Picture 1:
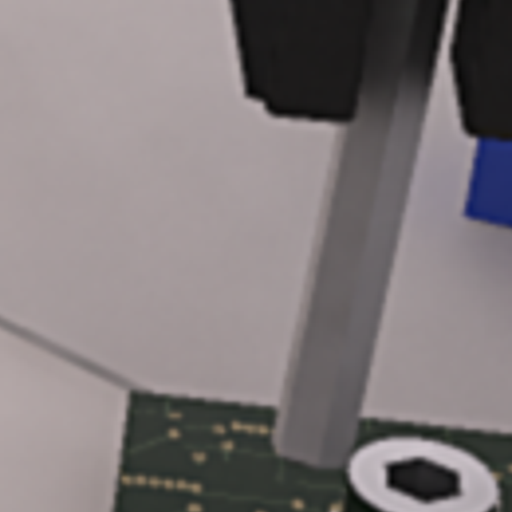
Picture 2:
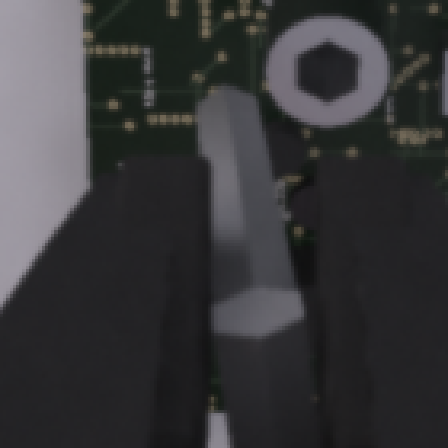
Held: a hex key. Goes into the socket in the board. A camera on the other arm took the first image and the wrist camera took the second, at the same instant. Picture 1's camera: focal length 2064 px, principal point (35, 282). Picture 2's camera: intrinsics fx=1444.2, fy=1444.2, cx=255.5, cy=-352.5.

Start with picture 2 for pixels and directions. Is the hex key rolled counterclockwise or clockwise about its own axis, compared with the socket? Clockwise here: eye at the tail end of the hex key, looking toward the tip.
counterclockwise
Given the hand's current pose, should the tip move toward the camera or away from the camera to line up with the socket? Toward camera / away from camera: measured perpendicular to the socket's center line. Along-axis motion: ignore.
toward
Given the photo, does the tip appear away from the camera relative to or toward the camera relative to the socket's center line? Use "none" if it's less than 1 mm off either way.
away
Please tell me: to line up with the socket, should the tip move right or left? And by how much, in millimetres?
right, 10.4 mm
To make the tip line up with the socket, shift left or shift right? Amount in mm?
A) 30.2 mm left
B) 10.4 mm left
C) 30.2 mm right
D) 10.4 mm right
D
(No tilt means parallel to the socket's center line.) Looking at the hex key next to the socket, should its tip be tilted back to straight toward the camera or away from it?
Its tip should be tilted back toward the camera.
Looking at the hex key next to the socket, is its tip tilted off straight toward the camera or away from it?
Its tip is tilted off away from the camera.
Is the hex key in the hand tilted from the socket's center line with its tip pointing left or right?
left
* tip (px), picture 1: (309, 457)
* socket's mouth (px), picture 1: (423, 479)
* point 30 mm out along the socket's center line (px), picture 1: (480, 170)
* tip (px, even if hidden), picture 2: (228, 116)
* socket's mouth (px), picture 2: (327, 72)
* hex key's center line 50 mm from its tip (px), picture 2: (264, 365)
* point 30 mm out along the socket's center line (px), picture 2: (342, 267)
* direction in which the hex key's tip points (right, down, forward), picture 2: [-0.07, -0.02, 1.00]
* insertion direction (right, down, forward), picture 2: [0.01, -0.27, 0.96]
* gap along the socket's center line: 3.1 mm
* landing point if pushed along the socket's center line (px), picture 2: (228, 99)
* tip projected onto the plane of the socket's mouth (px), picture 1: (304, 487)
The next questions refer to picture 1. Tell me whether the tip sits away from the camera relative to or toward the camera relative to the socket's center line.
toward
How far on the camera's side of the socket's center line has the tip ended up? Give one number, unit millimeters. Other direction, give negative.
4.5
